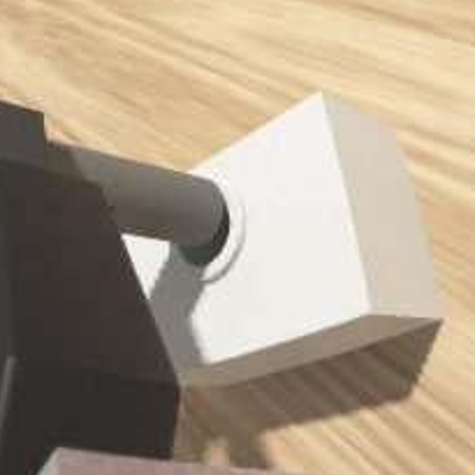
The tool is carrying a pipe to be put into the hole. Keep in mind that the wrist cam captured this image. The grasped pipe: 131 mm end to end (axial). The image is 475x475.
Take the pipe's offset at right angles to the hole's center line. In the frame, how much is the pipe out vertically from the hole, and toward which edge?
4.8 mm, toward the top edge
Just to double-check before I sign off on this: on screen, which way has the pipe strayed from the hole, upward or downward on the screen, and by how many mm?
Upward, 4.8 mm
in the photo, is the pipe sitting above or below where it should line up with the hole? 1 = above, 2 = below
1
